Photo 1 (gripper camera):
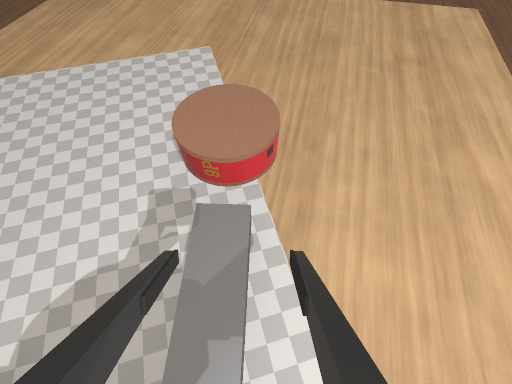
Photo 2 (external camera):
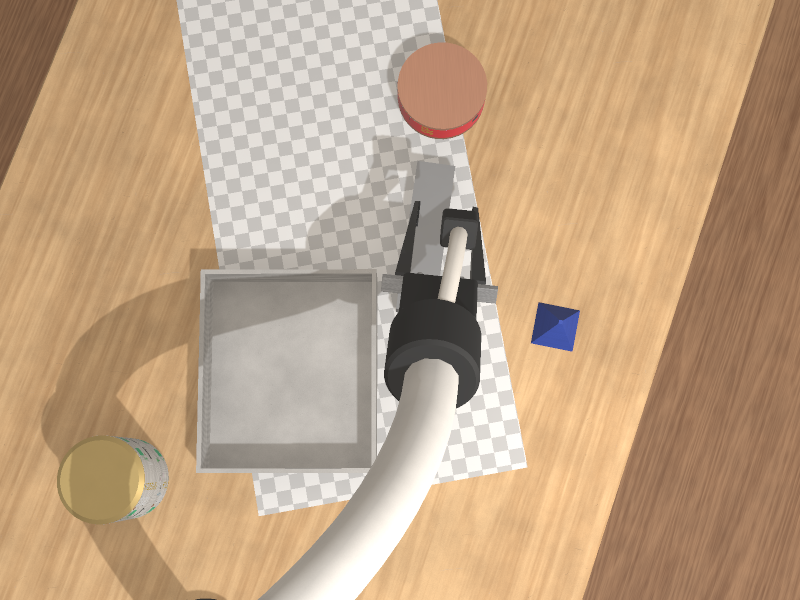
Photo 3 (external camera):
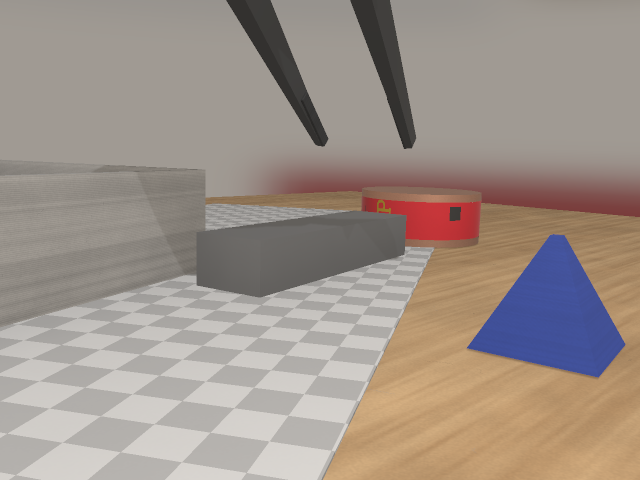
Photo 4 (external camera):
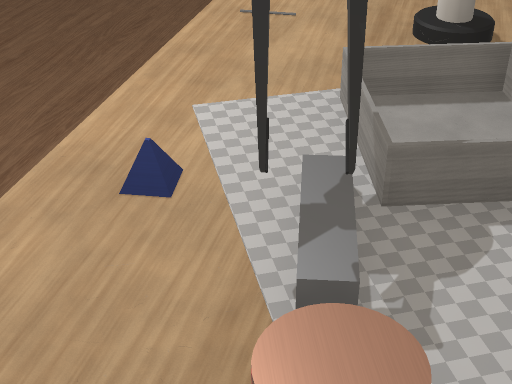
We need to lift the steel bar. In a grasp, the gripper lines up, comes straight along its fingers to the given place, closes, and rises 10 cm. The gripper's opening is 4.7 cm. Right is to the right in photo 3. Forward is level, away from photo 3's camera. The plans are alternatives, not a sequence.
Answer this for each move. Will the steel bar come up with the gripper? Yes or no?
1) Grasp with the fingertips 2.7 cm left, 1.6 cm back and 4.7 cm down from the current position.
Yes
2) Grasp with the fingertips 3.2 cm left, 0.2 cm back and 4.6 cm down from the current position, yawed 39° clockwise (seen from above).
No
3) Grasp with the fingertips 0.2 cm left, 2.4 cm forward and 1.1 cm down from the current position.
No
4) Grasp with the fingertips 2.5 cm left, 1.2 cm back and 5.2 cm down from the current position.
Yes
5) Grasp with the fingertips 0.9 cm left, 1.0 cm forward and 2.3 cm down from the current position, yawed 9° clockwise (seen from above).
No
